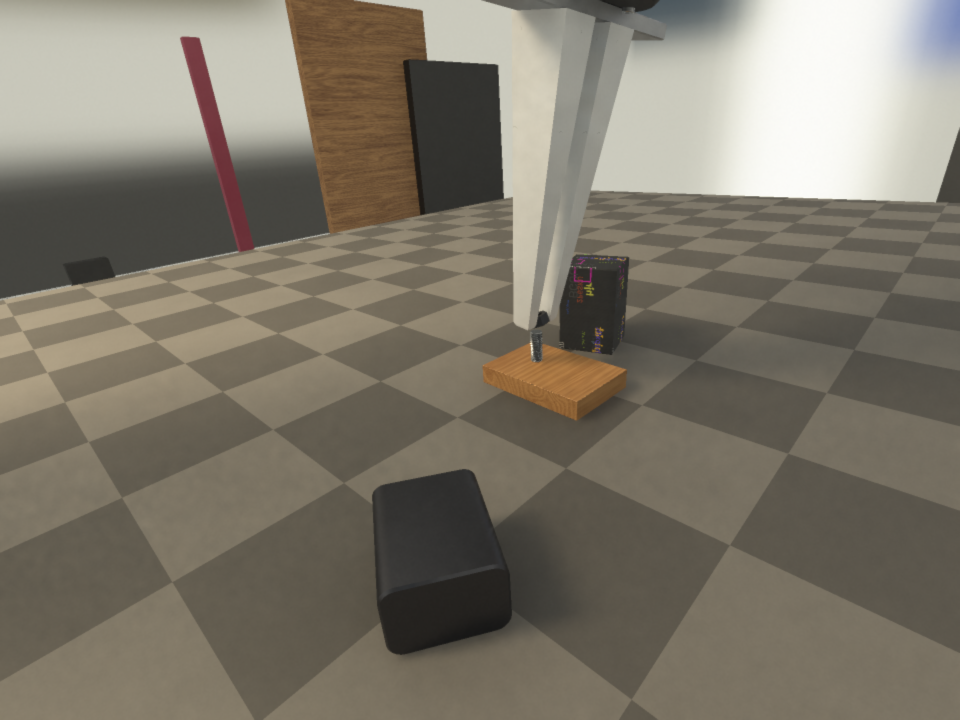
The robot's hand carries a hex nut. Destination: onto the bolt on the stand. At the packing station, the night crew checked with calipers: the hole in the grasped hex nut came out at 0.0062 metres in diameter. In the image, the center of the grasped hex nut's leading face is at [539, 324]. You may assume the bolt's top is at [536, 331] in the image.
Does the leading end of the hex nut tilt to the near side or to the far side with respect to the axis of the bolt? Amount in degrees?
4.8° to the near side
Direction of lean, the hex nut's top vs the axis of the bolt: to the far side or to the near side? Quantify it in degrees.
4.8° to the far side
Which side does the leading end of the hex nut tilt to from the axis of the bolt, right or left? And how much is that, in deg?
17.3° right
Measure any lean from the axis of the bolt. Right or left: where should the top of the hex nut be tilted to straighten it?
right
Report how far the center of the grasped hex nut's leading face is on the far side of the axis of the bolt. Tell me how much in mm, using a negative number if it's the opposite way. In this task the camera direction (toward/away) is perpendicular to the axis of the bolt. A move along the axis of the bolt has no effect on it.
1.9
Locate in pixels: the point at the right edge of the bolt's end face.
[542, 331]
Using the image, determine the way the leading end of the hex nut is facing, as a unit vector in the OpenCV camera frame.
[0.35, 0.89, 0.31]
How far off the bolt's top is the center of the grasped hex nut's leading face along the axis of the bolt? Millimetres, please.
2.9 mm
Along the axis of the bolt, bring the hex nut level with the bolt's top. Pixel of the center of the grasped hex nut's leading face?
[539, 329]
